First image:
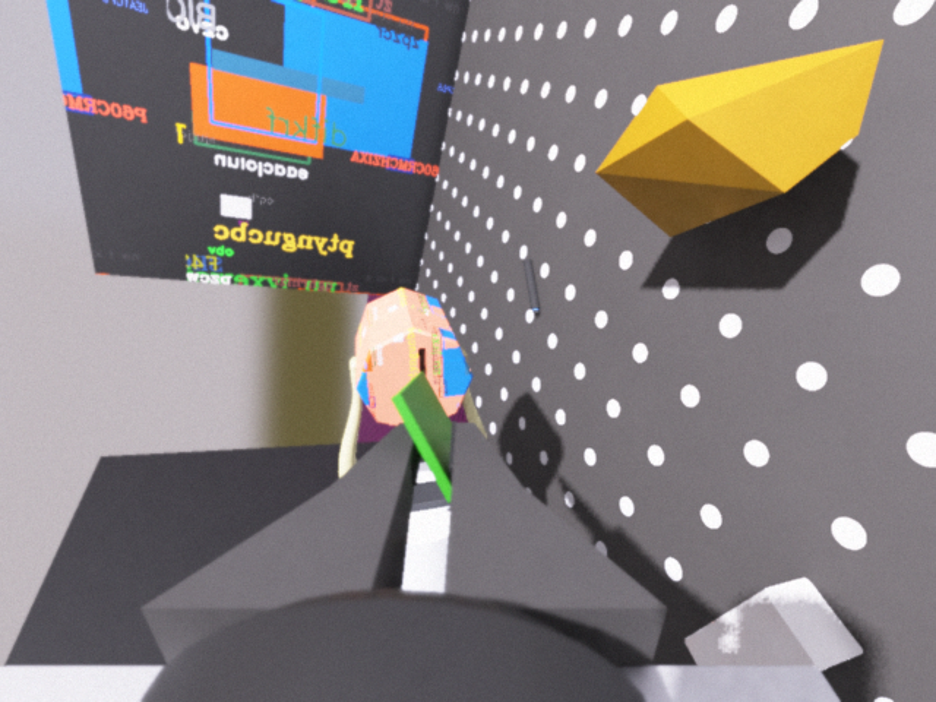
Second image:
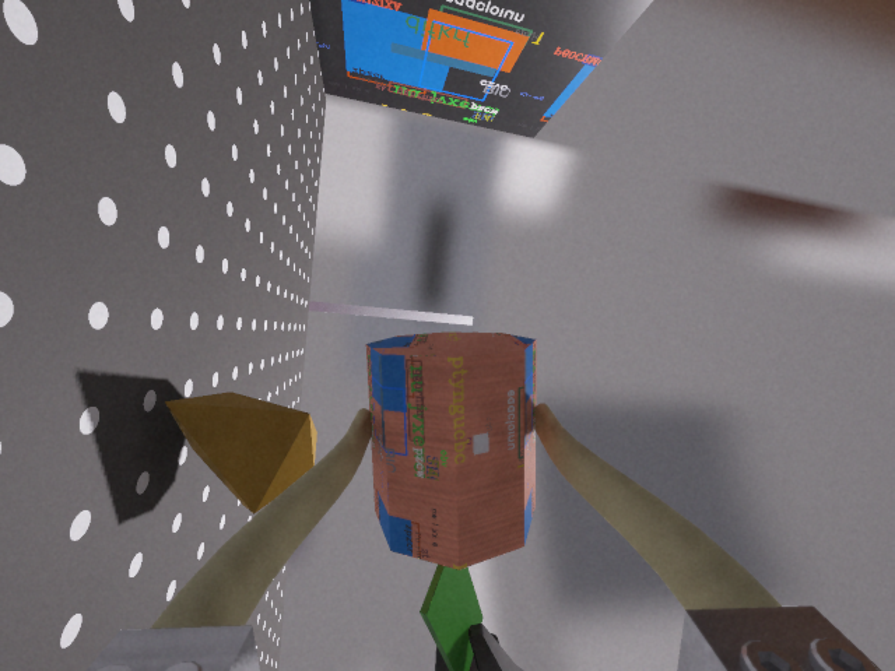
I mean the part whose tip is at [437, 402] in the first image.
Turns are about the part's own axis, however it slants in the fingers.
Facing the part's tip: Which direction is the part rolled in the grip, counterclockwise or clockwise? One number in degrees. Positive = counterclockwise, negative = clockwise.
-29

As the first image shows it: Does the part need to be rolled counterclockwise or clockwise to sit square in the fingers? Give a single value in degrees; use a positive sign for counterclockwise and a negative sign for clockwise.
-29
